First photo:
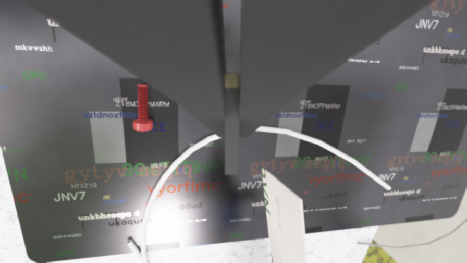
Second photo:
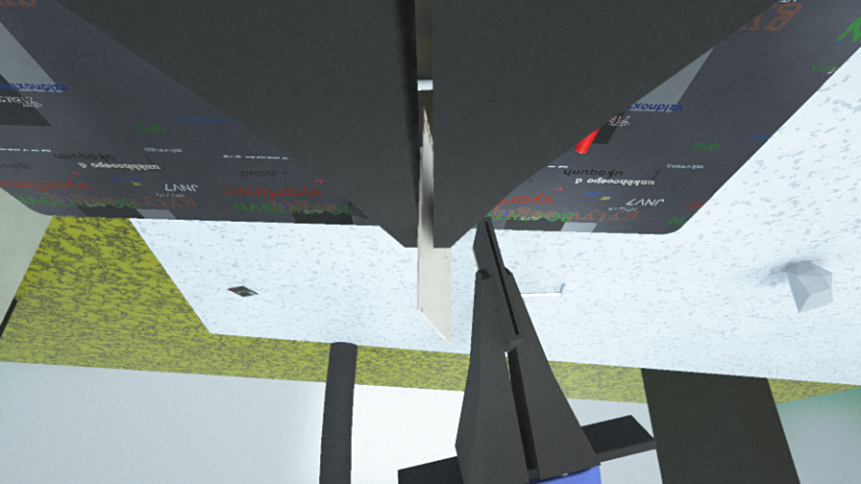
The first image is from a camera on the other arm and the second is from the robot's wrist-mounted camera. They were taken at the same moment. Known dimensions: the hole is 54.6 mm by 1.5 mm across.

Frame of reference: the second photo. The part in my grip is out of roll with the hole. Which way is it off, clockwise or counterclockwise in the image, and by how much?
Clockwise, by 13°.
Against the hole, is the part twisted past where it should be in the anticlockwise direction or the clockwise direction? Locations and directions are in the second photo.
clockwise
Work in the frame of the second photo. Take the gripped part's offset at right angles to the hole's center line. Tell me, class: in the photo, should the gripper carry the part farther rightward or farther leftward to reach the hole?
It should carry it farther rightward.
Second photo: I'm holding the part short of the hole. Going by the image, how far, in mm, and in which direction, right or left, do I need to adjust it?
20.3 mm, right
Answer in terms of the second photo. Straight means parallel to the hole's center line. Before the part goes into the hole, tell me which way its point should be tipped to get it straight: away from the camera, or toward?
Toward
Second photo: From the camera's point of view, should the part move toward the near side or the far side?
Toward the far side.
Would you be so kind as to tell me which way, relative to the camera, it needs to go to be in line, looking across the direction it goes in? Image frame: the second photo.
Away from the camera
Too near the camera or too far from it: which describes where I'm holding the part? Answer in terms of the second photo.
Too near the camera.
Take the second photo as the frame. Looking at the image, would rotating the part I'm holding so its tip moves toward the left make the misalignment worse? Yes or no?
No
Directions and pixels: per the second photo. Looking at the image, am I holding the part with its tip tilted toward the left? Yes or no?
No
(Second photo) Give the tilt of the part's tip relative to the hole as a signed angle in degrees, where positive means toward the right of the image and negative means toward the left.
+6°
